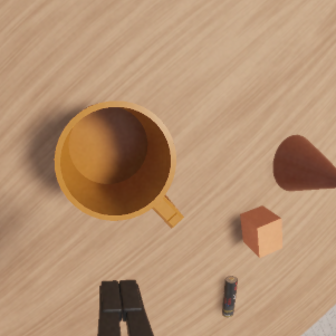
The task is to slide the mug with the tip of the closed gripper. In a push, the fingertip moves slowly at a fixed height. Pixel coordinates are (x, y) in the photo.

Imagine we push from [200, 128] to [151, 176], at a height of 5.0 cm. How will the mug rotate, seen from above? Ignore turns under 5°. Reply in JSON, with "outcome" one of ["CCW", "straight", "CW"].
{"outcome": "CW"}
